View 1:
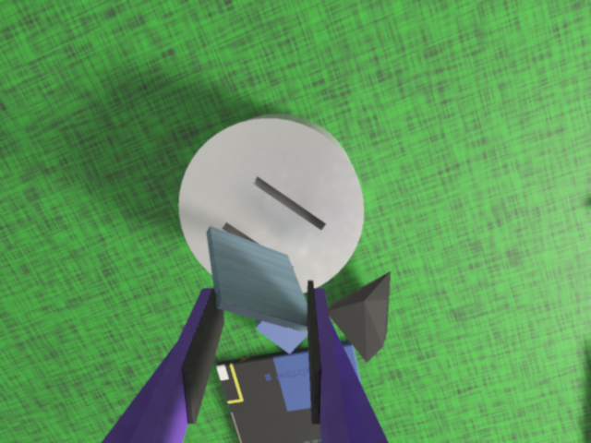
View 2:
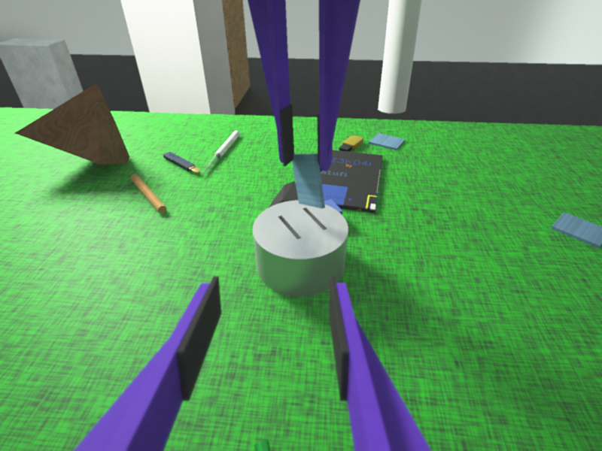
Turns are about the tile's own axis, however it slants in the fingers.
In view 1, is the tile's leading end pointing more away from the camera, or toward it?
away
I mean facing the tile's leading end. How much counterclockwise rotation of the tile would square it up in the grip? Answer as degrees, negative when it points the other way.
-33
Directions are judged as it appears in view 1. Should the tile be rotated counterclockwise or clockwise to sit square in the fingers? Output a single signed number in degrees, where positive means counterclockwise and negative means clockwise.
33
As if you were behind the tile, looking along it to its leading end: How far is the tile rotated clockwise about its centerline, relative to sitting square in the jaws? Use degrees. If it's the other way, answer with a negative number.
33
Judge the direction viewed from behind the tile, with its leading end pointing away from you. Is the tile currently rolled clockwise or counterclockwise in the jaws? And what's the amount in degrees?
33° clockwise
